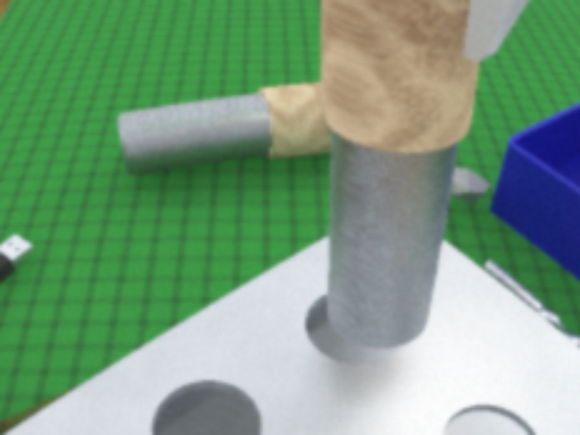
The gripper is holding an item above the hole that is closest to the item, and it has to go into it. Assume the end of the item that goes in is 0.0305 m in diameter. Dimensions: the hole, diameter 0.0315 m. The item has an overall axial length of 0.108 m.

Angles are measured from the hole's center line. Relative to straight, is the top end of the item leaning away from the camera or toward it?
It leans 2.2 degrees away from the camera.

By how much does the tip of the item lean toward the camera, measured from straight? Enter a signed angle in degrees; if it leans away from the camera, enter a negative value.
2.2°

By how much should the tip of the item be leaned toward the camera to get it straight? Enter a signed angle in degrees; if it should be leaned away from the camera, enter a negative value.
-2.2°

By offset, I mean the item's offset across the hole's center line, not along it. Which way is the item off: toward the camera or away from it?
Toward the camera, 4.1 mm.

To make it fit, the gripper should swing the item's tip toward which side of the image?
Left

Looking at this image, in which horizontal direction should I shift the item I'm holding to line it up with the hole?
To the left.
